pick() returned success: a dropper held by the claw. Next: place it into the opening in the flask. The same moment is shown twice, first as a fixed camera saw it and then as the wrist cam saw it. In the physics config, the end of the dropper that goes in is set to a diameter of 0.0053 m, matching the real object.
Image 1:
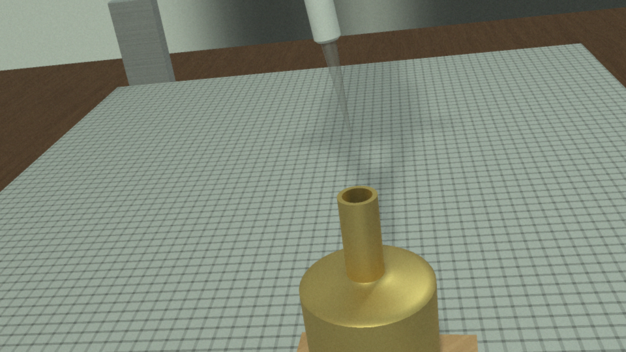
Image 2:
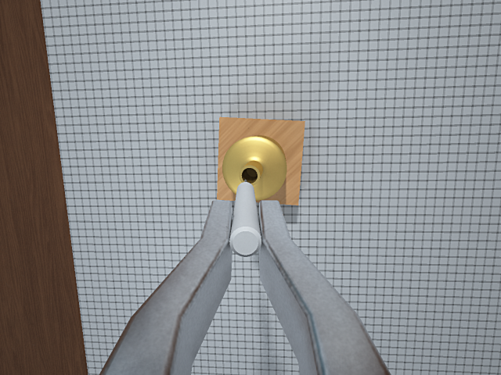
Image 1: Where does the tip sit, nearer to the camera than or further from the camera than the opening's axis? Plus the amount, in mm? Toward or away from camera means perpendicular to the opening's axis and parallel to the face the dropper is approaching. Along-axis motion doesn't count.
nearer, 0.8 mm
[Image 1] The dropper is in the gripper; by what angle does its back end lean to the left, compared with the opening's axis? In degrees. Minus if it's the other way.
6
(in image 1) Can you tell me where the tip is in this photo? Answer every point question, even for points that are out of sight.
(349, 131)
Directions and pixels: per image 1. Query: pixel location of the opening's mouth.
(357, 195)
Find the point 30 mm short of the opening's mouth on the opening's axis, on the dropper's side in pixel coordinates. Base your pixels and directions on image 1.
(348, 119)
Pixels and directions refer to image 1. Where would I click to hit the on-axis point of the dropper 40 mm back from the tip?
(323, 19)
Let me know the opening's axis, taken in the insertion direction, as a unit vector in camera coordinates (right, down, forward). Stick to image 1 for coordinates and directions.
[0.13, 0.89, 0.44]
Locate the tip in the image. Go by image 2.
(245, 180)
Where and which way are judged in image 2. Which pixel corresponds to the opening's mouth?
(249, 175)
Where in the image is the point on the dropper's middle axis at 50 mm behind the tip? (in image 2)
(245, 196)
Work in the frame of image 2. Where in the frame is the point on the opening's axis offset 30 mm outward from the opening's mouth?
(244, 182)
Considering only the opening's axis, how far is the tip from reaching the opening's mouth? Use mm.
25.9 mm
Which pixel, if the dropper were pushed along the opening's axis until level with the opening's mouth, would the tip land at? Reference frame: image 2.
(249, 174)
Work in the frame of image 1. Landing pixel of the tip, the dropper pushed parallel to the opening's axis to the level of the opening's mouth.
(356, 196)
